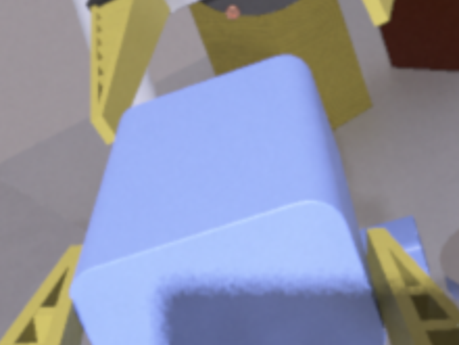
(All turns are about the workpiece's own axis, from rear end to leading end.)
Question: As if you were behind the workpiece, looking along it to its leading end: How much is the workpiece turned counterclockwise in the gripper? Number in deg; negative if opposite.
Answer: 18
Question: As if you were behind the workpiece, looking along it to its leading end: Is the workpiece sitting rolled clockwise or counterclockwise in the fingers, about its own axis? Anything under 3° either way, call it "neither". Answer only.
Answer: Counterclockwise
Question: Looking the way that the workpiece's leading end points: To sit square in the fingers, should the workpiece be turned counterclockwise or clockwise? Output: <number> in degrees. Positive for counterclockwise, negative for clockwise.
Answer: -18
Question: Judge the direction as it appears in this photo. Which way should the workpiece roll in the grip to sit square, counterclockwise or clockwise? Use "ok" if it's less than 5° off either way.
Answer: Clockwise
